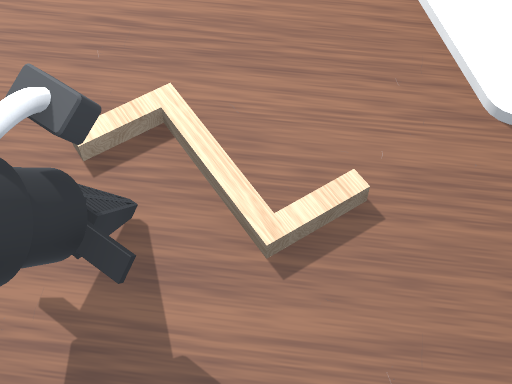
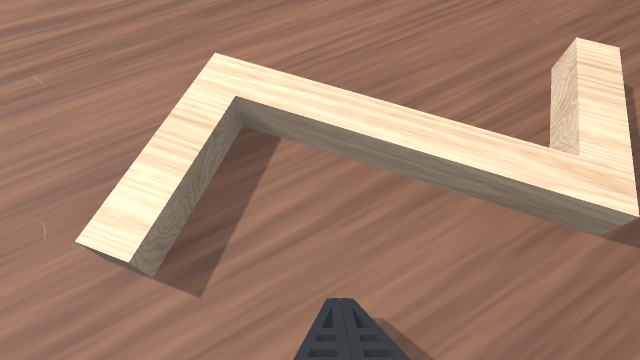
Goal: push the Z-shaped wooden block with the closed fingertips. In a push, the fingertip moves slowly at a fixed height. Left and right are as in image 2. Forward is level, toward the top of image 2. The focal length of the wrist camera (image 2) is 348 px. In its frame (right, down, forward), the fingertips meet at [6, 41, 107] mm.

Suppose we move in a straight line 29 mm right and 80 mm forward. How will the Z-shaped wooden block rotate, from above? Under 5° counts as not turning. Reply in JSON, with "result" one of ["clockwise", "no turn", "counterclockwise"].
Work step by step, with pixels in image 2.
The push goes from [339, 314] to [402, 113].
In image 2, it goes mostly up.
The center of mass is at [396, 139].
The push's line passes through the center of mass.
Pushing up, through the center of mass, slides it with almost no turn.
Answer: {"result": "no turn"}

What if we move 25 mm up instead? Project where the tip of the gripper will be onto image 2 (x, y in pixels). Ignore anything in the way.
[347, 298]
